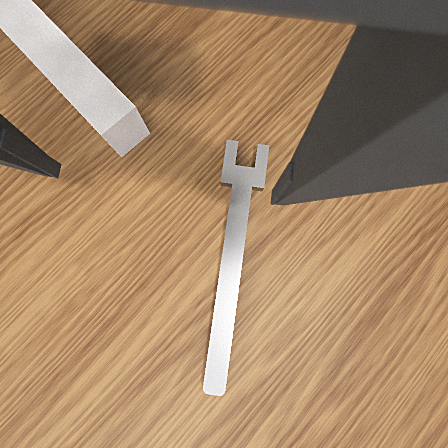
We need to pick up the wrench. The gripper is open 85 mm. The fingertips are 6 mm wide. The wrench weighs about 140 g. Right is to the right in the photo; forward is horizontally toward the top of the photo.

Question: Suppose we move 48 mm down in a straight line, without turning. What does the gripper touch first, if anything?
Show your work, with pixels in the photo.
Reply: Path of the gripper's tip: (164, 184) to (183, 210)
Height above the table: 75 mm to 26 mm
Nothing is in the way.
Answer: Nothing
